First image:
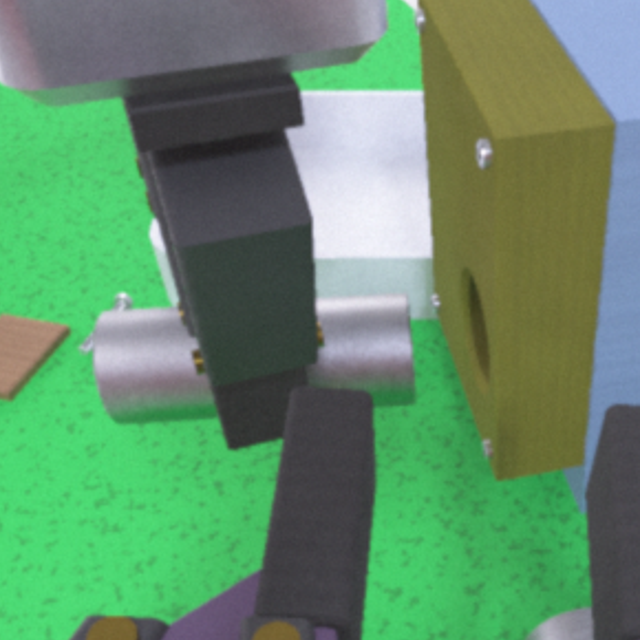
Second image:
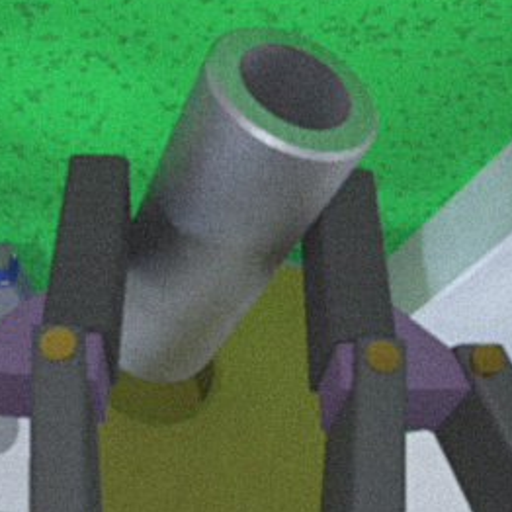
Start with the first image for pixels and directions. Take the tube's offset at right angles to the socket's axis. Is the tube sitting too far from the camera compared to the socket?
No
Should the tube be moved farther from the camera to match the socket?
Yes
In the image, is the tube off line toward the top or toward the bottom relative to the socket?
Toward the bottom
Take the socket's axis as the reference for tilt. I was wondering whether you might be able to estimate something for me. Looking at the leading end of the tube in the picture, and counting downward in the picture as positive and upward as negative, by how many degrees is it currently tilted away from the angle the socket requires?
+5°
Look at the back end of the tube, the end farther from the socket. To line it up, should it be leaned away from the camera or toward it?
Toward it
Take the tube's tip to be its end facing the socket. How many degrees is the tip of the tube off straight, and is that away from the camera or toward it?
8°, toward the camera
